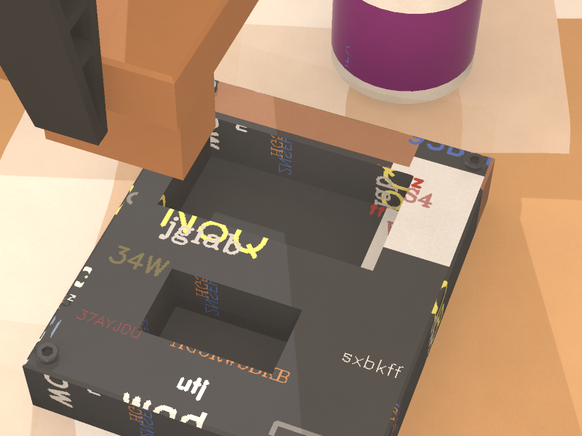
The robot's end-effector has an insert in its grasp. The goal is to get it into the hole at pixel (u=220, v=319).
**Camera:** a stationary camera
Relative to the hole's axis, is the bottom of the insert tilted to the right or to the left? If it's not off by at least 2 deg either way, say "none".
none
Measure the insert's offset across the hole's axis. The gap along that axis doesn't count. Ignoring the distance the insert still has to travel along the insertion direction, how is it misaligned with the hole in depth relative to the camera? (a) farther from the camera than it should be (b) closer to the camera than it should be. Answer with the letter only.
a
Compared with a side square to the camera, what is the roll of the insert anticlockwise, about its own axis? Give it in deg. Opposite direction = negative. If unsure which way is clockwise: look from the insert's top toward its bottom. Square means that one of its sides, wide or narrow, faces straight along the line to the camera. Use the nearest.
-30
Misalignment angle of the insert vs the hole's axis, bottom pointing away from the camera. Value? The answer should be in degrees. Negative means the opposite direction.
-2
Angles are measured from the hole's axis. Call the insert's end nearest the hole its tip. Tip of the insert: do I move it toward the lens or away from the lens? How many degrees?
Away from the lens, 2°
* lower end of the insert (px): [131, 132]
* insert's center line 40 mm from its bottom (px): [119, 12]
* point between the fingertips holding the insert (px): [127, 45]
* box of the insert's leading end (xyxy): [45, 87, 215, 180]
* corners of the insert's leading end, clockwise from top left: [82, 87], [215, 126], [183, 180], [45, 138]
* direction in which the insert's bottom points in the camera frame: [-0.02, 0.65, 0.76]
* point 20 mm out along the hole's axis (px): [218, 279]
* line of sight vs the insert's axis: 45 deg
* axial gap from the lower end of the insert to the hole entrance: 68.7 mm
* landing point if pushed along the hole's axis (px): [151, 290]
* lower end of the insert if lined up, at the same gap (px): [211, 163]
